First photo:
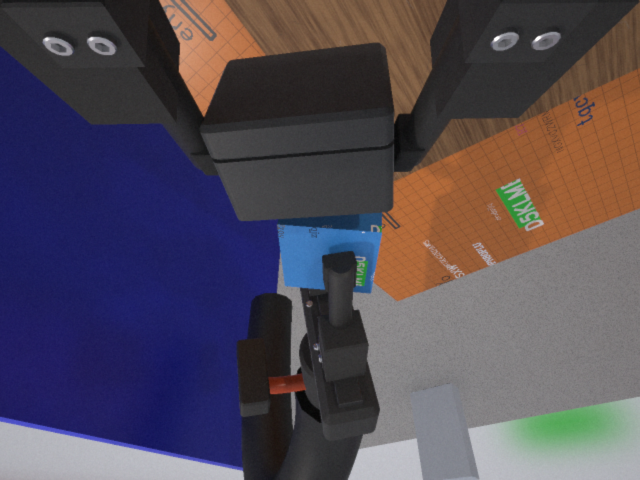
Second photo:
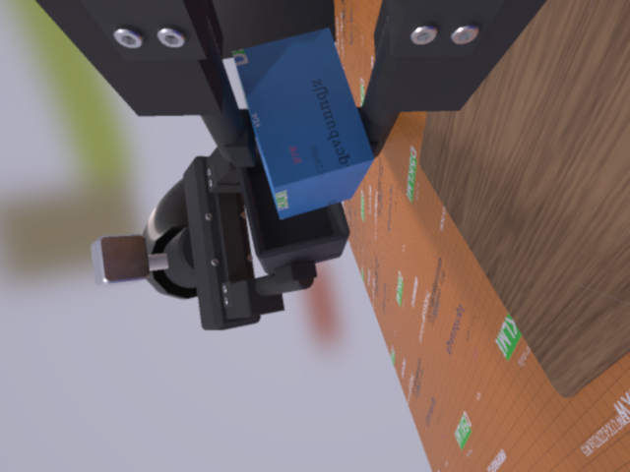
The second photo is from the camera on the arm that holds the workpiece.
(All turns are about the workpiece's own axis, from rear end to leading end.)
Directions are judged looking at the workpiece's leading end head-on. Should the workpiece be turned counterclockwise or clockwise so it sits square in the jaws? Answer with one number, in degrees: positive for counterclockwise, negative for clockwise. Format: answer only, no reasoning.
+16
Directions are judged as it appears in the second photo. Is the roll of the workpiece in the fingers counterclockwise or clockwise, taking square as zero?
Counterclockwise
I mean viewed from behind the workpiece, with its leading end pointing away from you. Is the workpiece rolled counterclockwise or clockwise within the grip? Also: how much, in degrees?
Counterclockwise, 16°
